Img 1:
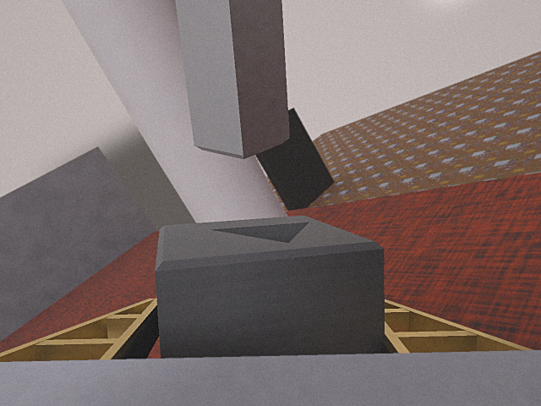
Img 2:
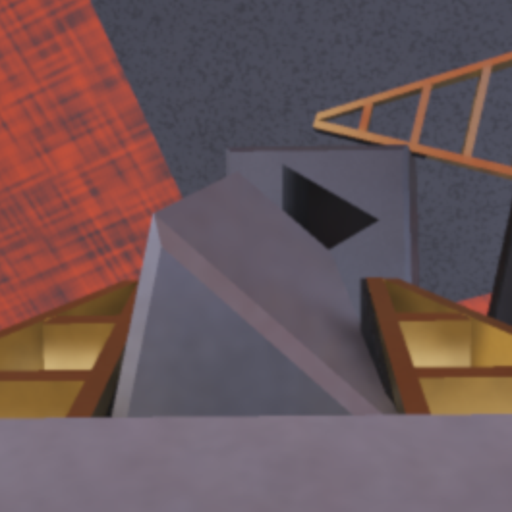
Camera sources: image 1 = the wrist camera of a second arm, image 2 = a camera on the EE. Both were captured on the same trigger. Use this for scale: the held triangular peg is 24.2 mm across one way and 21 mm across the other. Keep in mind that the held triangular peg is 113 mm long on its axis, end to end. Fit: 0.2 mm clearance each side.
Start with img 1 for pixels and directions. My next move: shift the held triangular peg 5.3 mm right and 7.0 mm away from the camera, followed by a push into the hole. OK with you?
Not yet. That move goes the wrong way. Tilt the held triangular peg's rear end 3° right and 11° away from the camera, pivoting on its tip. Turn it 11° counterclockwise, as seen from its rear end. Move the held triangular peg 5.3 mm right and 7.0 mm toward the camera. Then guide it straight in.
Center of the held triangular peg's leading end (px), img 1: [243, 150]
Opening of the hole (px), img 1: [269, 230]
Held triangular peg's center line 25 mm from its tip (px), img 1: [232, 36]
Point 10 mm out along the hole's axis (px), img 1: [267, 185]
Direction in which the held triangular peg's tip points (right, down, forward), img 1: [0.07, 0.95, 0.29]
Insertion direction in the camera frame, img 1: [0.03, 0.99, 0.10]
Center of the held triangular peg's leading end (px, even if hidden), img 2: [260, 237]
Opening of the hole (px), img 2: [314, 220]
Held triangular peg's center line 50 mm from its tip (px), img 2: [250, 274]
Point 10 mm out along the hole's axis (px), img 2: [307, 219]
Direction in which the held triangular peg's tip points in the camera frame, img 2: [-0.01, 0.10, 1.00]
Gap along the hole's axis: 18.1 mm
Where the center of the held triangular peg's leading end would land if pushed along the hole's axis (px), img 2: [277, 236]
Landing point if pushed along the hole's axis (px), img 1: [246, 226]

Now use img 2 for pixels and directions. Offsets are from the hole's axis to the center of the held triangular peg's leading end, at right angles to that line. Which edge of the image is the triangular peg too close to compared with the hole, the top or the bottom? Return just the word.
bottom

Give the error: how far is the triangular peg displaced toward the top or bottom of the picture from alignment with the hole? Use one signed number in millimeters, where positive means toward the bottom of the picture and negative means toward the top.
+3.6 mm
